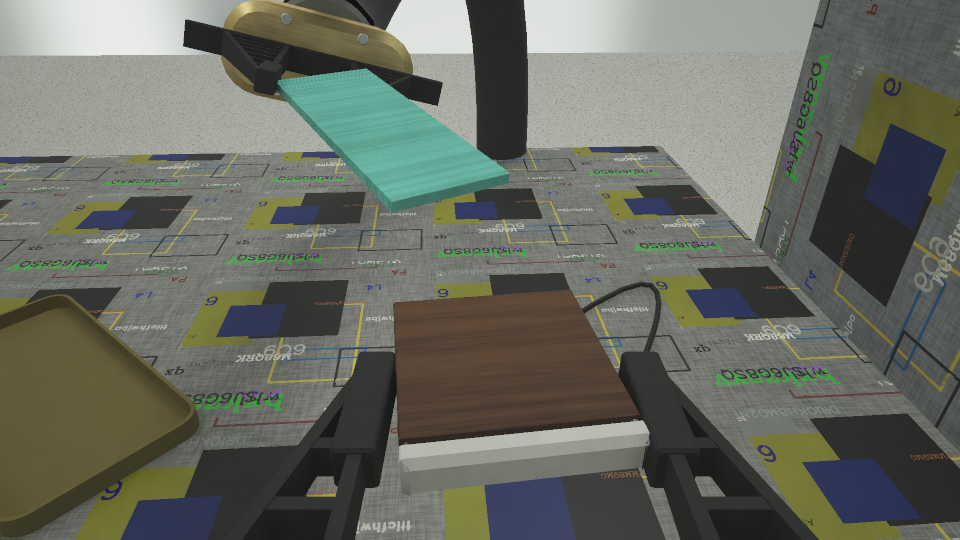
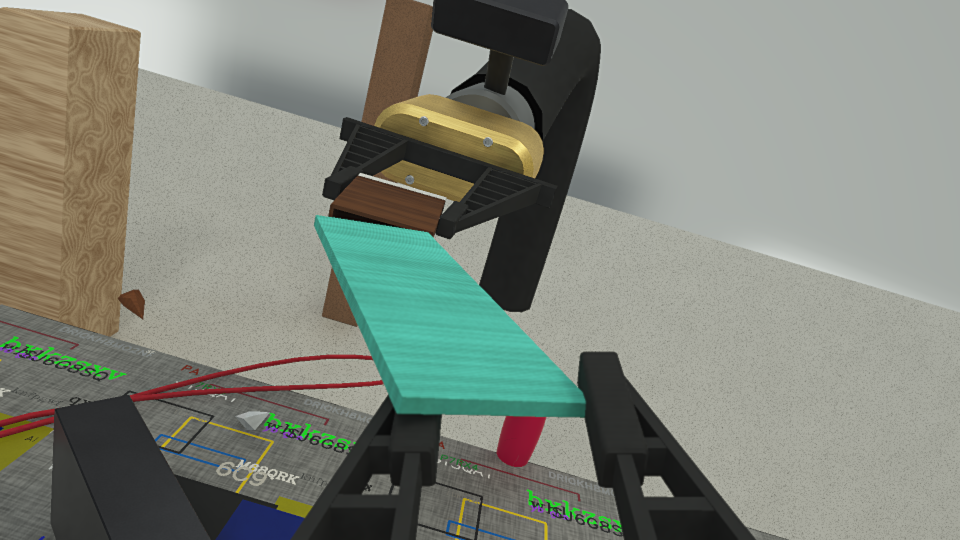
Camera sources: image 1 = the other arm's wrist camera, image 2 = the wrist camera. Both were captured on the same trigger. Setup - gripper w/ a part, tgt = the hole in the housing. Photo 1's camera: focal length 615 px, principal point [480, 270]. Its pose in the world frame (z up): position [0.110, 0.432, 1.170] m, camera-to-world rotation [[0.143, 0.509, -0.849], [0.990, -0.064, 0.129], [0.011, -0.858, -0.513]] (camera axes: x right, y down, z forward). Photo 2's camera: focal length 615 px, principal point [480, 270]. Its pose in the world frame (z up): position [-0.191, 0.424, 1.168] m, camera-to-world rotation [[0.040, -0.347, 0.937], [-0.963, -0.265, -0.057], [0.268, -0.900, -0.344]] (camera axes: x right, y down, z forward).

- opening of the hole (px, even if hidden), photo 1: [483, 309]
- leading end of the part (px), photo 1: [453, 192]
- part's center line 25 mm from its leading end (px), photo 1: [408, 152]
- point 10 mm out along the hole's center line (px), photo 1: [477, 285]
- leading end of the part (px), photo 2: [372, 228]
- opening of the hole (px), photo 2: [380, 226]
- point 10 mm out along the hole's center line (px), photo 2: [374, 237]
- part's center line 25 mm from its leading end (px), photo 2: [394, 258]
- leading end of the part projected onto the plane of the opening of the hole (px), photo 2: [394, 194]
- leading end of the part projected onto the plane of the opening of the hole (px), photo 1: [472, 255]

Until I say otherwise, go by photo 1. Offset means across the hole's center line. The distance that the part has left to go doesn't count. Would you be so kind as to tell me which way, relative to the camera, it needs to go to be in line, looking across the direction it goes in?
Away from the camera

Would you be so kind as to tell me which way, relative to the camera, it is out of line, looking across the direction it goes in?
Toward the camera

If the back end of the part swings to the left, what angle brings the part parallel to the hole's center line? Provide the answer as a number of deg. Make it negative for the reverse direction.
-20.4

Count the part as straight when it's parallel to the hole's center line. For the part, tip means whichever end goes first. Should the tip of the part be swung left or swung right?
It should be swung left.

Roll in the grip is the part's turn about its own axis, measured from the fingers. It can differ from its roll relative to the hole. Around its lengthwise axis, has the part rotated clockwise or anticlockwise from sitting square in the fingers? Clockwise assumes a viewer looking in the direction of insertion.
clockwise

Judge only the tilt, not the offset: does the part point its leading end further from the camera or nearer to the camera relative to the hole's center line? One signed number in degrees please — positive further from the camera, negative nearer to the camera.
13.5

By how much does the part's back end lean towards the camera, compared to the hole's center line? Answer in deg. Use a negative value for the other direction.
13.5

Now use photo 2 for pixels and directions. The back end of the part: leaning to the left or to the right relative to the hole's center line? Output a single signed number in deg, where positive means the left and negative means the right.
-24.3

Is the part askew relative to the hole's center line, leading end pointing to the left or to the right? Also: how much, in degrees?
24.3 deg left

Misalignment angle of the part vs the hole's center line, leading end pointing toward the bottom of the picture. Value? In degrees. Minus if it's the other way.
1.0
